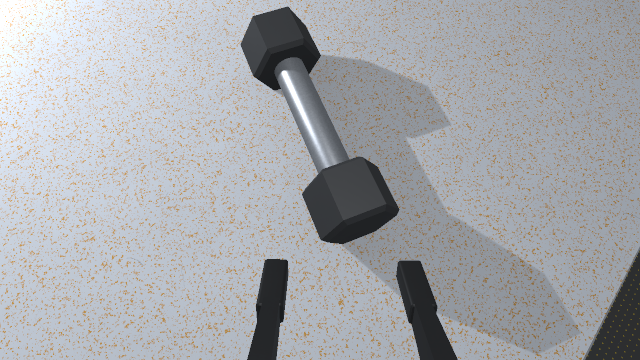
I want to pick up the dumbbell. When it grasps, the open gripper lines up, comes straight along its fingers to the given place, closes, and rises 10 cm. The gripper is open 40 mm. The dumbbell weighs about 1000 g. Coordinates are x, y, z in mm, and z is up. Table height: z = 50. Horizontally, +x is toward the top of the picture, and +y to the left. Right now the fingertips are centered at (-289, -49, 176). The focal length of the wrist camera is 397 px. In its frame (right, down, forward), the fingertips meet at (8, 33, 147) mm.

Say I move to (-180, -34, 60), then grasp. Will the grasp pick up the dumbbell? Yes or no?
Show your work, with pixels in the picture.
Open fingertips: (282, 153) and (335, 154)
Their height above the table: 10 mm
Way in: a finger hits the dumbbell at (352, 201).
Answer: No

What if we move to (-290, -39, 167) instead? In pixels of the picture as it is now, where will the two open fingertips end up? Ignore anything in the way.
(263, 276) and (366, 277)

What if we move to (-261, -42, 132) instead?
(280, 230) and (360, 231)

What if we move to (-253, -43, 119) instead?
(284, 223) and (359, 223)

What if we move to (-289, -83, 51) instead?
(351, 307) and (412, 307)

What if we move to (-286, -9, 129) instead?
(210, 282) and (294, 283)

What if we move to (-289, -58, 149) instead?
(311, 280) and (404, 281)

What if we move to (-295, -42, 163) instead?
(270, 289) and (372, 290)
